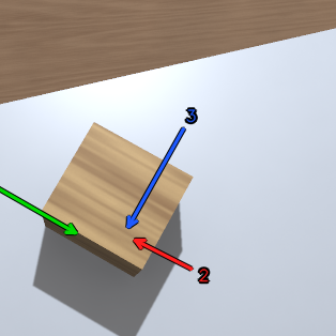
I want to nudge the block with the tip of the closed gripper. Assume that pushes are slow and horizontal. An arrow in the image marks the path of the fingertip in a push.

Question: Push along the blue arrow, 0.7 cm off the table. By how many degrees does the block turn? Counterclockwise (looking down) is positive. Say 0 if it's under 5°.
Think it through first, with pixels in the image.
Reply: The push goes from (183, 129) to (128, 226).
In the image, it goes mostly down.
The center of mass is at (114, 203). Projected to the push's height, it's at (112, 209).
The push's line passes right of the center of mass.
Pushing down, right of the center of mass, turns it clockwise.
Answer: -46
